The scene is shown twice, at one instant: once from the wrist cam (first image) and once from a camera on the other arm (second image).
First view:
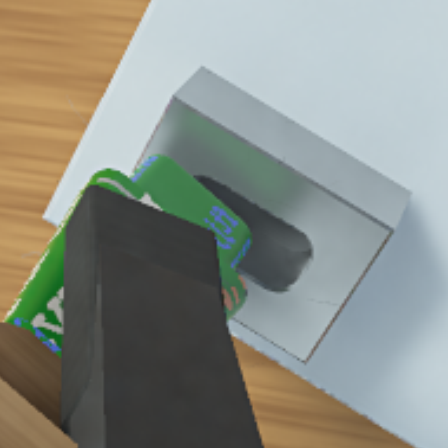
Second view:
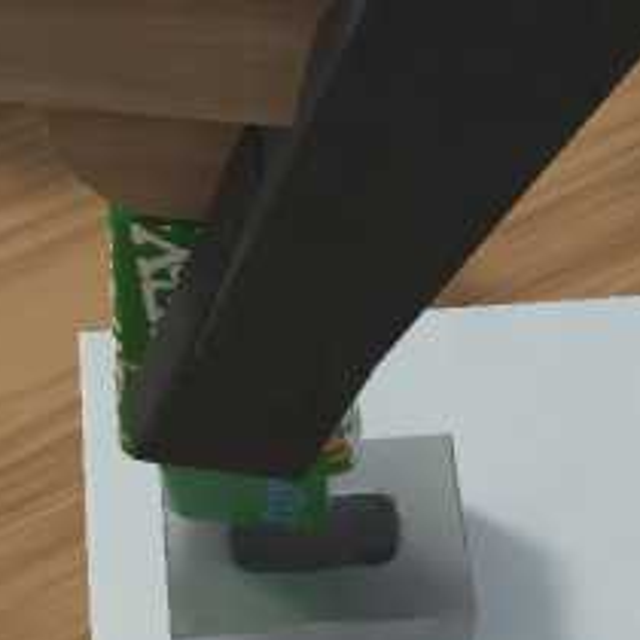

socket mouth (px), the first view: (240, 234)
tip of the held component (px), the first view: (192, 209)
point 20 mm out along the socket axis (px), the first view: (196, 298)
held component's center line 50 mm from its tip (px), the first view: (37, 403)
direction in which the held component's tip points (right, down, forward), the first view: [0.35, -0.44, 0.83]
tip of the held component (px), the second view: (250, 495)
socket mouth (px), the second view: (315, 531)
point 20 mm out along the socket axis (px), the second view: (310, 424)
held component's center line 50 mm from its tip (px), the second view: (201, 148)
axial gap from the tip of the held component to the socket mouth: 4.9 mm
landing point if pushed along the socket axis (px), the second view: (253, 520)
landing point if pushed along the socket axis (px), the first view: (203, 195)
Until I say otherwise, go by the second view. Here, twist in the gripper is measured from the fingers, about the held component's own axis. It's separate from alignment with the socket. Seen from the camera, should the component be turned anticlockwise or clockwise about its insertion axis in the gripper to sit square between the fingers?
Anticlockwise
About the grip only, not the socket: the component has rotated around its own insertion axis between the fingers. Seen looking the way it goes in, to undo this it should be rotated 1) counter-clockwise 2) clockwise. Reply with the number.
1
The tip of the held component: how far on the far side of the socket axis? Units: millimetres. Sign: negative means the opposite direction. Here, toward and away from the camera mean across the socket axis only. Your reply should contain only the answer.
+1.8
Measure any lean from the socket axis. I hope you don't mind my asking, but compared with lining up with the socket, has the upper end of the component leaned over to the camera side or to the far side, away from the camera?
Camera side
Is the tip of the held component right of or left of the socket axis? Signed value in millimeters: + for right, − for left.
-6.4
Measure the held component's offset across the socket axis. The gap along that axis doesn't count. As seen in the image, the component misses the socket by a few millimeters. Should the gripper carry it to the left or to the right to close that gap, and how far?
To the right, 6.4 mm
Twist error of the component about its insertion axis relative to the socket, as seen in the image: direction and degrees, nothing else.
clockwise 11°
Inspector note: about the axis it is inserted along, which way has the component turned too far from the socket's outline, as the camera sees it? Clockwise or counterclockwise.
clockwise
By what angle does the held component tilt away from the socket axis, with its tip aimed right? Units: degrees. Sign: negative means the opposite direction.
0
